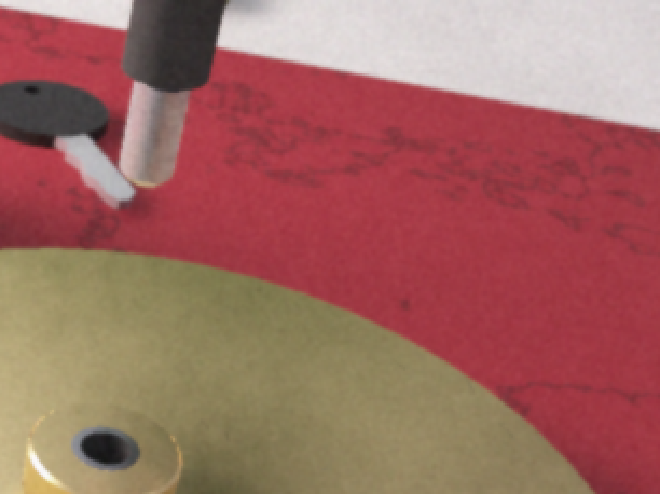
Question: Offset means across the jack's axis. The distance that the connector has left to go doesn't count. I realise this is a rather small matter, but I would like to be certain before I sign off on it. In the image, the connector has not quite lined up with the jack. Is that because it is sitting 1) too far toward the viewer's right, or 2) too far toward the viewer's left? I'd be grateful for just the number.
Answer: 2
